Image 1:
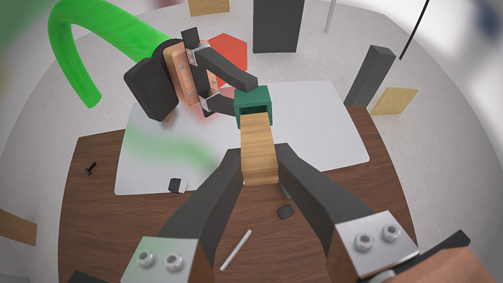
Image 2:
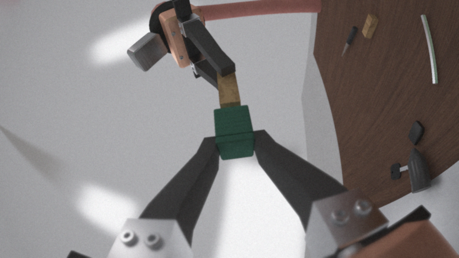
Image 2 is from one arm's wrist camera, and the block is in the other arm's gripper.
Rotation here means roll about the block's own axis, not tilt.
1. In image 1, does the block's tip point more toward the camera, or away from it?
away

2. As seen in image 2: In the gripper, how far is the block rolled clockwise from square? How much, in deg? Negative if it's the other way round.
0
